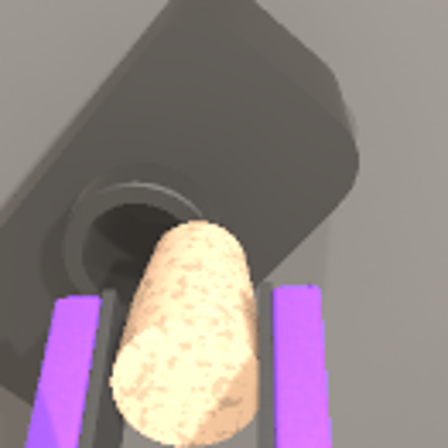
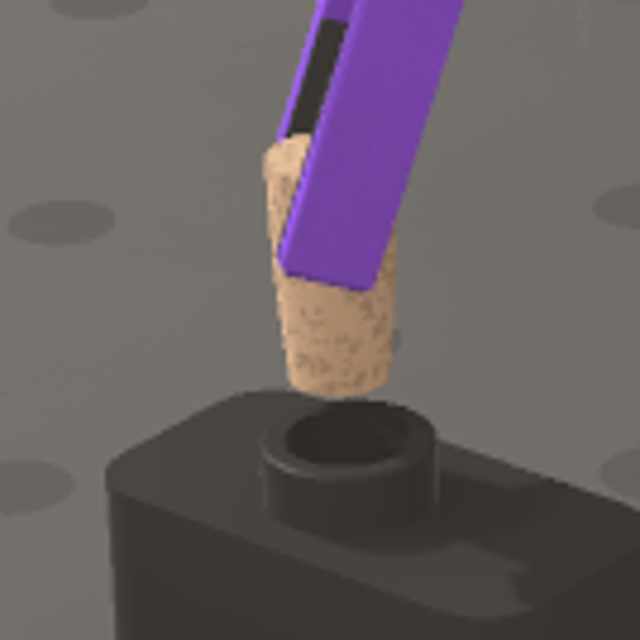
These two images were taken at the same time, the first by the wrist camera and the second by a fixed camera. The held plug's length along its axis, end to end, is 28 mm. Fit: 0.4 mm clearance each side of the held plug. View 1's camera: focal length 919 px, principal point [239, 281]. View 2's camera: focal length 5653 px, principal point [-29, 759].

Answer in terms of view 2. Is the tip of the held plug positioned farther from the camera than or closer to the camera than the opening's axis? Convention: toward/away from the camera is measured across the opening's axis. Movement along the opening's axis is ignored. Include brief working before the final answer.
View 2: tip at [339, 375], opening at [348, 437]
View 1: tip at [199, 264], opening at [139, 256]
Let g be the gap along the axis, d the offset away from view 2's camera, and s the offset to the right in view 2
s ≈ -0.7 mm
In view 2 it looks 7.3 mm out along the axis: 0.9 g + 0.45 d = 7.3
In view 1 it looks 7.5 mm across the axis (right is positive): 0.95 d + 0.31 s = 7.5
Solving: g = 4.0 mm, d = 8.1 mm
Answer: farther
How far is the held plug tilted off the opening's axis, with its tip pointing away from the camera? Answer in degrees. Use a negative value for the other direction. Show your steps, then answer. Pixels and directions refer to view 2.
Tip at [339, 375]
10 mm back along its center line: [336, 297]
If it were straight, that would be at [336, 297]
The difference has a component of 0.7 px farther from the camera
At about 3.65 px/mm, that's 0.7 / 3.65 = 0.2 mm
Its tail end leans asin(0.2 / 10) = 1° that way, so its tip points closer to the camera
Answer: -1
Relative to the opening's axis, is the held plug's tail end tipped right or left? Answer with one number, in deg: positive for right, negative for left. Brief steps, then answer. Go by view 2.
Tip at [339, 375]
10 mm back along its center line: [336, 297]
If it were straight, that would be at [336, 297]
The difference has a component of 0.0 px left
At about 8.62 px/mm, that's 0.0 / 8.62 = 0.0 mm
Its tail end leans asin(0.0 / 10) = 0° that way
Answer: 0
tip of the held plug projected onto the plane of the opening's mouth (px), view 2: [341, 406]
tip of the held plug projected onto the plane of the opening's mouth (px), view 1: [200, 250]
